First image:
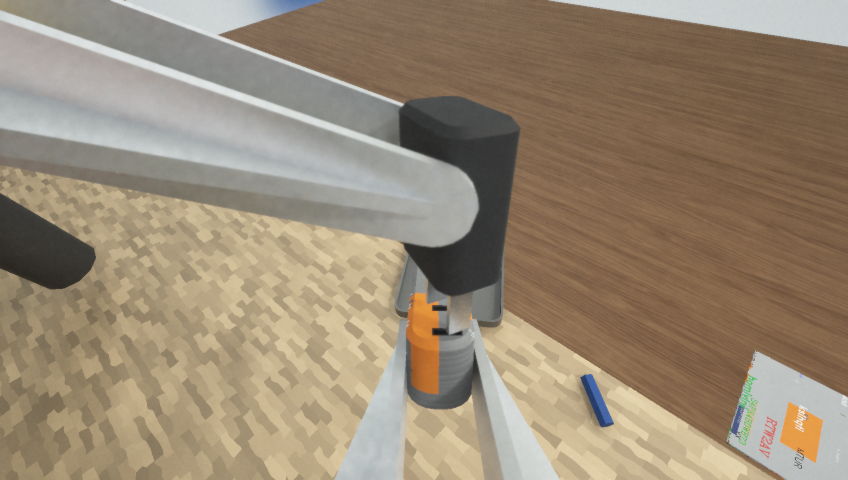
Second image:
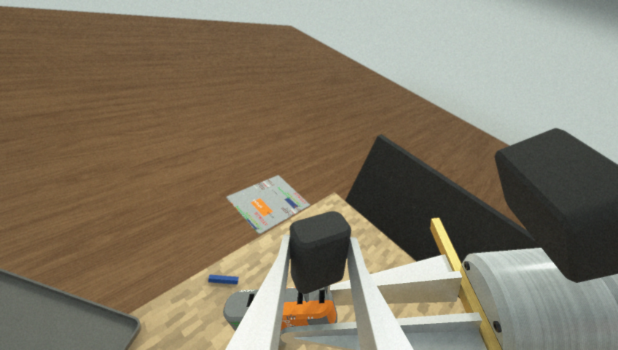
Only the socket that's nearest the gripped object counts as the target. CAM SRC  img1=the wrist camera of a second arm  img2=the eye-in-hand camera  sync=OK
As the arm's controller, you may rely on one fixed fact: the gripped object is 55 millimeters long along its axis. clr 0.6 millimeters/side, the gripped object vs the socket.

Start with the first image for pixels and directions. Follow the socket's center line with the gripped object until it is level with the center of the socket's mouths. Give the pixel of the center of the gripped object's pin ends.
[446, 325]

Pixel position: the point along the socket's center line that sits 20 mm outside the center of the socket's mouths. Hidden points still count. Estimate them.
[447, 255]

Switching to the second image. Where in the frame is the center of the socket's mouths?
[311, 296]

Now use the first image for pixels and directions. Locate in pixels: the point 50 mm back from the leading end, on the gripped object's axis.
[454, 135]

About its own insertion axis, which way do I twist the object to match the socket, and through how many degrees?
Clockwise, through 26 degrees.

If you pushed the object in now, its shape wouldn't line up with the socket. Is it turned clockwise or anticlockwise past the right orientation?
It's turned anticlockwise past it.

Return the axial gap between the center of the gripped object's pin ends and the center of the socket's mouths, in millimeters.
3.6 mm

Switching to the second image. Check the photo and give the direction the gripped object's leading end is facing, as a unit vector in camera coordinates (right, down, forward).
[-0.03, 0.80, 0.59]

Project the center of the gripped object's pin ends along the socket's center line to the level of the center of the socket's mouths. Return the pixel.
[316, 296]

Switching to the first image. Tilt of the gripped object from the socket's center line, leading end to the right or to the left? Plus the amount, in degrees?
left, 1 degree

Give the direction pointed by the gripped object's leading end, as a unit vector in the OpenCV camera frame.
[0.00, 0.84, 0.54]

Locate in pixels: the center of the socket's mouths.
[446, 319]

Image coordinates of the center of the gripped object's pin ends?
[446, 314]

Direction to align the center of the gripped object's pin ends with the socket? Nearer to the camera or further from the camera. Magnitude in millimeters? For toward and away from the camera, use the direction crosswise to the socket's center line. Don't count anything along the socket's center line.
further, 3.4 mm

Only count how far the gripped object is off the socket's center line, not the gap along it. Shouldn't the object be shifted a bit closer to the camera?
No

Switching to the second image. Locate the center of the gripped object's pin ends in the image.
[315, 293]

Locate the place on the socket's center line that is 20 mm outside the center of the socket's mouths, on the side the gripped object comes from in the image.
[303, 276]

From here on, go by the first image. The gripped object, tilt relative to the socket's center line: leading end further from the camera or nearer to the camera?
further

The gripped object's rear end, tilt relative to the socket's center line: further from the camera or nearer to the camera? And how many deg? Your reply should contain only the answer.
nearer, 13 degrees

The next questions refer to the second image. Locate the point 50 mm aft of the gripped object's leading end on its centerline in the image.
[320, 233]

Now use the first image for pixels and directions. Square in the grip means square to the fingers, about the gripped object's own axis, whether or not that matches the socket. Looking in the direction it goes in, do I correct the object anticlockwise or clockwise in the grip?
clockwise

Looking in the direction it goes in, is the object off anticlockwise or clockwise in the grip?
anticlockwise
